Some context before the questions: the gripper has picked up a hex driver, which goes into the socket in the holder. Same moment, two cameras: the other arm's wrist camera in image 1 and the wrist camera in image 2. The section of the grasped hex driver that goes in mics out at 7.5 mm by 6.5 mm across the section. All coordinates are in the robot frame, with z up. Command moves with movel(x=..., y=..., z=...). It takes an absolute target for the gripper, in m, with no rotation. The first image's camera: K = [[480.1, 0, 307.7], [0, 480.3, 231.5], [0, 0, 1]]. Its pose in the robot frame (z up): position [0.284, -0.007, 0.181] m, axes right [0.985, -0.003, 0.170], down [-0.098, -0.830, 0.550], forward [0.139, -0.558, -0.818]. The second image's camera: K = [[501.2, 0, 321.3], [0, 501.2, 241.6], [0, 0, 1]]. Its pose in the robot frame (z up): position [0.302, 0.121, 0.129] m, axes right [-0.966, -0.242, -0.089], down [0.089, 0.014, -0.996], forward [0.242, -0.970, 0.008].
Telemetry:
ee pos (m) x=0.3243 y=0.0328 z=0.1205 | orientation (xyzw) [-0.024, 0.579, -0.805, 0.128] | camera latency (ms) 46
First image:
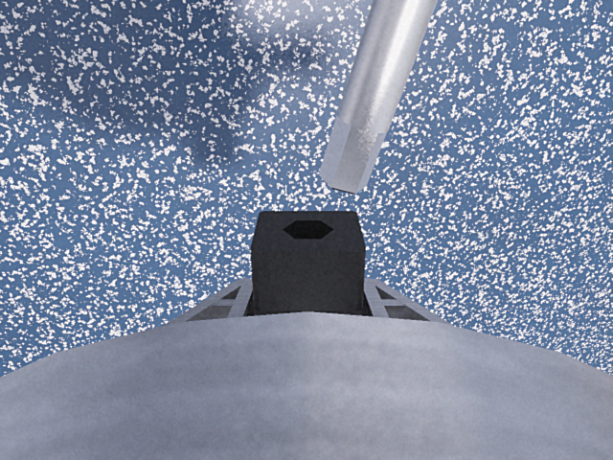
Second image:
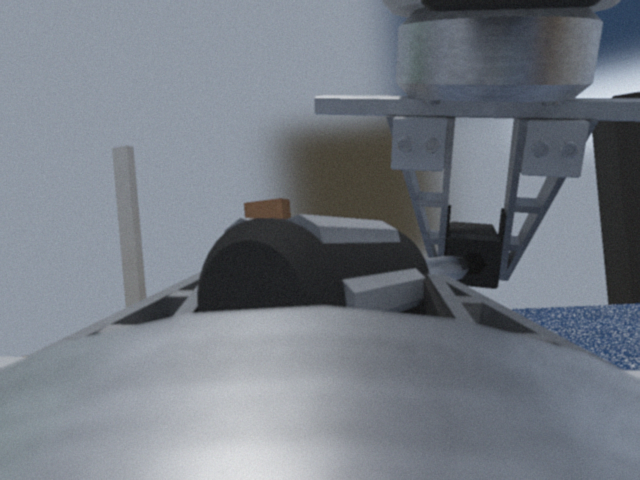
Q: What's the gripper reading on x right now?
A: 0.3243 m
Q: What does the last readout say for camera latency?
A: 46 ms
